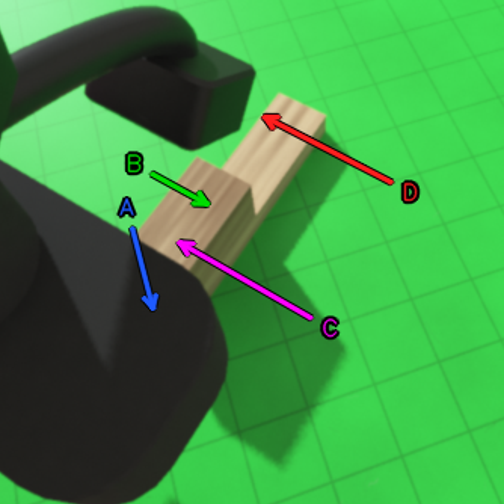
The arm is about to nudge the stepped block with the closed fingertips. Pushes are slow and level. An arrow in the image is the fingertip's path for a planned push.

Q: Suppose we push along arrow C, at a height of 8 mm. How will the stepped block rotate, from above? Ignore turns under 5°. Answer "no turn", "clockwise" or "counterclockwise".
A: clockwise
